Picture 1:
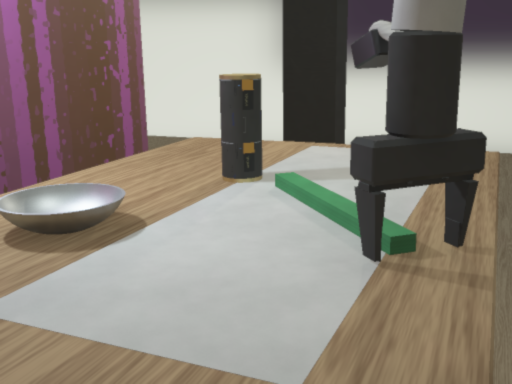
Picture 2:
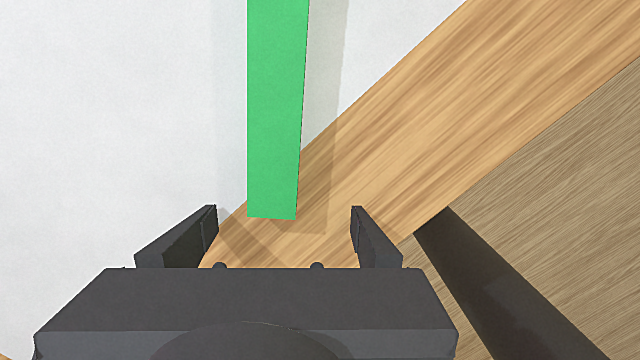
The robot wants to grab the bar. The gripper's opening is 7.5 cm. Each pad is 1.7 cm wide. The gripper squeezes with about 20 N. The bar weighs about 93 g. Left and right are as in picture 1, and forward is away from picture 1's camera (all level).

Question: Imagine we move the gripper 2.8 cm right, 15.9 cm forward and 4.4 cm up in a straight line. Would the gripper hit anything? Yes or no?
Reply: Yes
